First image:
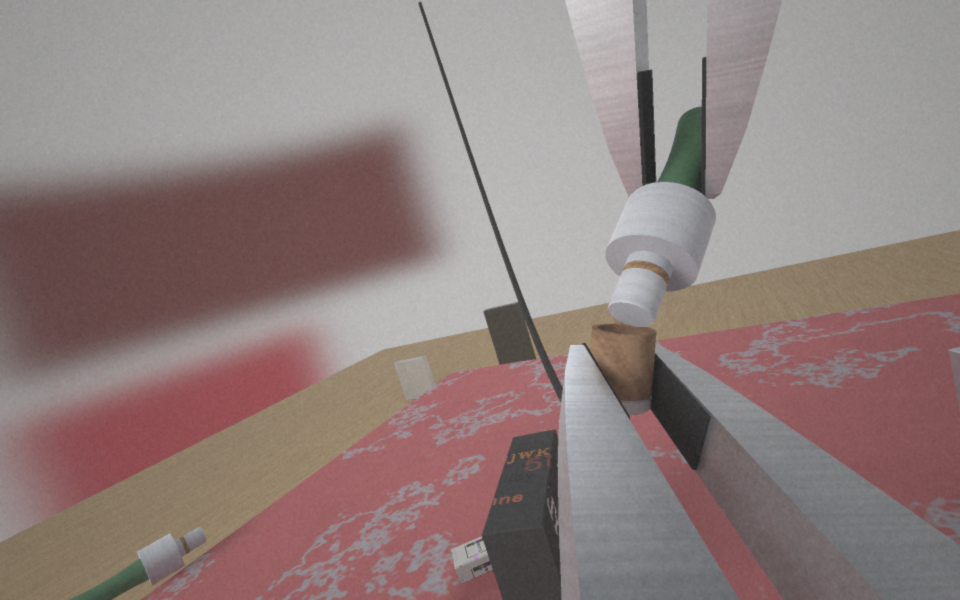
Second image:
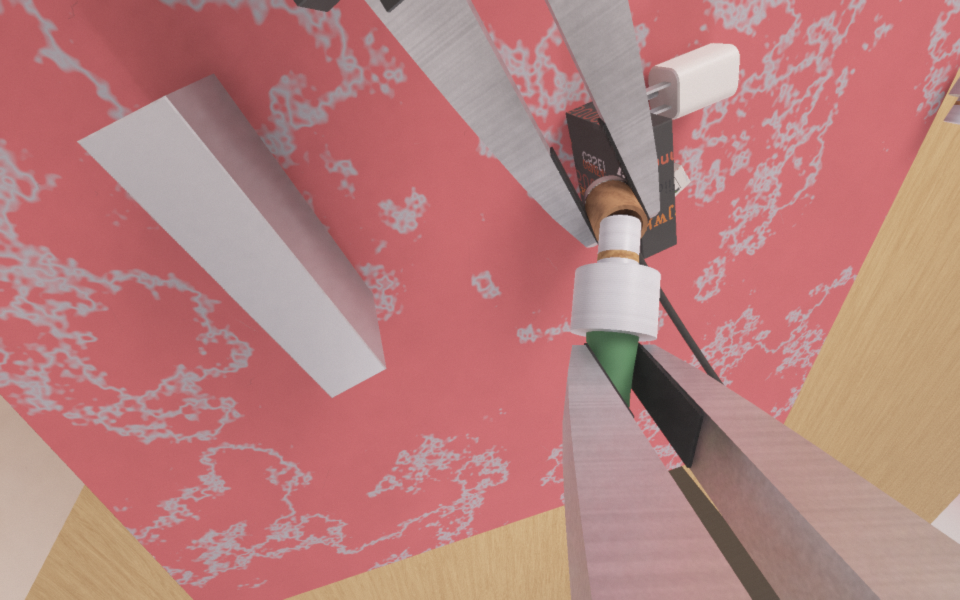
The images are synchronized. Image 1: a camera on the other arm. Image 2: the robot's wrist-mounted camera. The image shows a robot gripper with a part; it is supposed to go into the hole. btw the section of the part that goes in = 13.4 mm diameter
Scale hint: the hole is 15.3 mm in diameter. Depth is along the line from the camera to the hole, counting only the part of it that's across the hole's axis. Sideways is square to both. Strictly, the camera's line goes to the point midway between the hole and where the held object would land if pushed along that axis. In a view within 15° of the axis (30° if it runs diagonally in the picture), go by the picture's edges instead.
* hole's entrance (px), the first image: (623, 328)
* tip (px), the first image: (630, 315)
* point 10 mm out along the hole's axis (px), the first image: (625, 296)
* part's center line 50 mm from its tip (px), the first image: (678, 189)
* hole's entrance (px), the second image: (621, 228)
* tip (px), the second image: (620, 222)
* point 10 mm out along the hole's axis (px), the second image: (628, 243)
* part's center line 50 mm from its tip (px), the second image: (609, 368)
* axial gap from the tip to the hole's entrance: 5.2 mm
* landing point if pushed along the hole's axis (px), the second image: (616, 214)
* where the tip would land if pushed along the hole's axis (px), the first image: (629, 332)
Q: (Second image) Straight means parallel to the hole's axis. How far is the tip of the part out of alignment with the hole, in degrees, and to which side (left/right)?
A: 26 degrees, right
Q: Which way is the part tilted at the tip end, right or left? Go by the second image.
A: Right
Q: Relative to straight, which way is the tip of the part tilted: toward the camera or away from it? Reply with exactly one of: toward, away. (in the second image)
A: toward
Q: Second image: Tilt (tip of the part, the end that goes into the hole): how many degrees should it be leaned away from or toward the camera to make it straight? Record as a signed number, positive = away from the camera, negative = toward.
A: 31°
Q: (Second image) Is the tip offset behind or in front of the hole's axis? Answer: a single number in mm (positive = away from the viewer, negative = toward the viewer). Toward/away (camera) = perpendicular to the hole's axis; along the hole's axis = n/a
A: -6.1
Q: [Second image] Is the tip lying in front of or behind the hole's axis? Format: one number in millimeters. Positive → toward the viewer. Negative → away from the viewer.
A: 6.1
